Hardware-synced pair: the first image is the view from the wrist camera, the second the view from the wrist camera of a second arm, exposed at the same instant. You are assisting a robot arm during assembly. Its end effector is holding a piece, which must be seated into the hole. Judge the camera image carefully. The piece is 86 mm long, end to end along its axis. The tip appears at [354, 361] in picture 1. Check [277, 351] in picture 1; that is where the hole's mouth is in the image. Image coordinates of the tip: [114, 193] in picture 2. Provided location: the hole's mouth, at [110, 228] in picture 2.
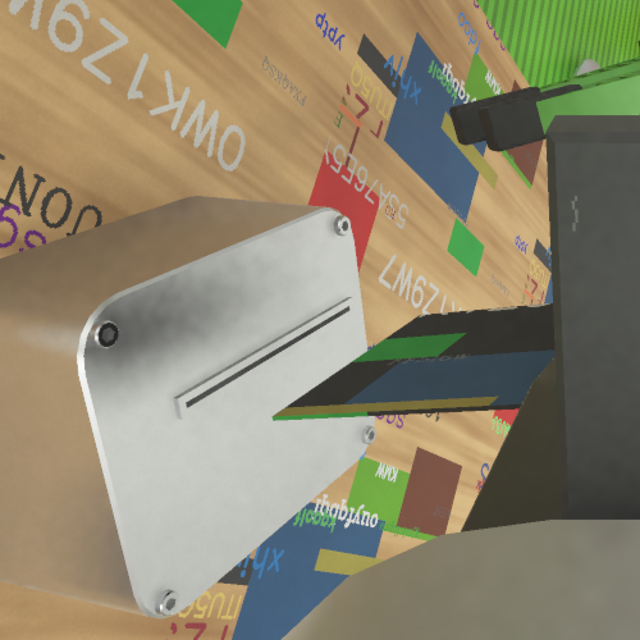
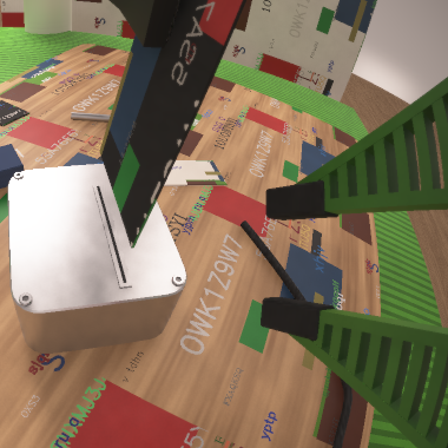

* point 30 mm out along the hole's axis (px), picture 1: [398, 367]
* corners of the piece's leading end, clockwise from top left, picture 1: [275, 413], [415, 317], [416, 320], [277, 417]
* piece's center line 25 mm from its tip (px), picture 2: [134, 136]
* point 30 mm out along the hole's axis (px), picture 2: [116, 170]
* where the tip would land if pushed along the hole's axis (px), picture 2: [110, 228]
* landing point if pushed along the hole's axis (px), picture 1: [277, 350]
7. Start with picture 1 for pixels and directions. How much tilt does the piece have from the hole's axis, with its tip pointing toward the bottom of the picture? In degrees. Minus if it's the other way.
9.9
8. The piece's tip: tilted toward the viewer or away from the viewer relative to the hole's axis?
away
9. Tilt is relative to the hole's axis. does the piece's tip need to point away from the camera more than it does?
no
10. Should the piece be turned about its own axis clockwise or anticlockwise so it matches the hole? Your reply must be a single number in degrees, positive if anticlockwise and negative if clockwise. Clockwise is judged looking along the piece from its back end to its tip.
0.0
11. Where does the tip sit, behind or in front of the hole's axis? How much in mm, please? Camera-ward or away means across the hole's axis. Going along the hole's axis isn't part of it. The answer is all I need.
0.0 mm
